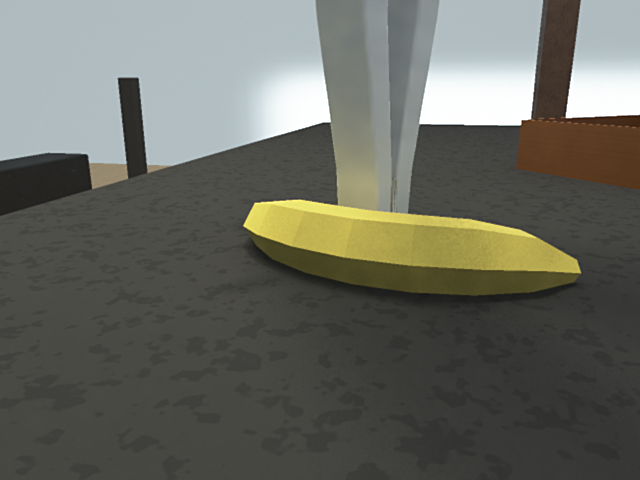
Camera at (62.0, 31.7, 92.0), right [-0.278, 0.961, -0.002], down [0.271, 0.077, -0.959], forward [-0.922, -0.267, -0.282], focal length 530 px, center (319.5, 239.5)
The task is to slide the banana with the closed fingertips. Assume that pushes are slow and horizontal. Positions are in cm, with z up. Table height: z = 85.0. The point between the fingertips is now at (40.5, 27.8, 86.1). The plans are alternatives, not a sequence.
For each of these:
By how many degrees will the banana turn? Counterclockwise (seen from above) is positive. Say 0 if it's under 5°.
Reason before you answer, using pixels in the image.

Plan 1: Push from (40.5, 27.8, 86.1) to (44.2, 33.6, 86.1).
Center of mass: (369, 243)
Path: (372, 227) to (525, 268)
Looking along the push, its line passes 1.8 cm left of the center of mass.
Pushing on the left turns it clockwise.
Answer: -23

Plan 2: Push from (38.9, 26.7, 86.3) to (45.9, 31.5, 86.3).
Center of mass: (369, 243)
Path: (354, 213) to (457, 274)
Looking along the push, its line passes 1.0 cm left of the center of mass.
Pushing on the left turns it clockwise.
Answer: -31
